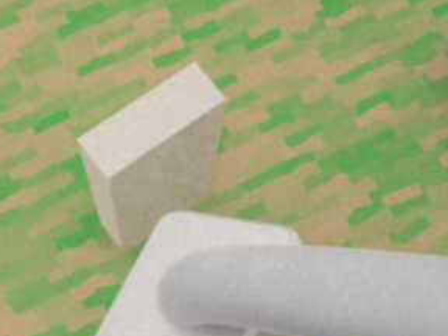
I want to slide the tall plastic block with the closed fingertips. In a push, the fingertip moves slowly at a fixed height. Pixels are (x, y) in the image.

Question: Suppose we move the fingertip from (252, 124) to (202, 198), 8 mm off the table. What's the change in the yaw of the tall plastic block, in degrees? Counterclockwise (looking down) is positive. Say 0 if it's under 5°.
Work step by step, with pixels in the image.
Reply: In the image, it goes mostly down.
The center of mass is at (154, 170). Projected to the push's height, it's at (155, 201).
The push's line passes right of the center of mass.
Pushing down, right of the center of mass, turns it clockwise.
Answer: -40
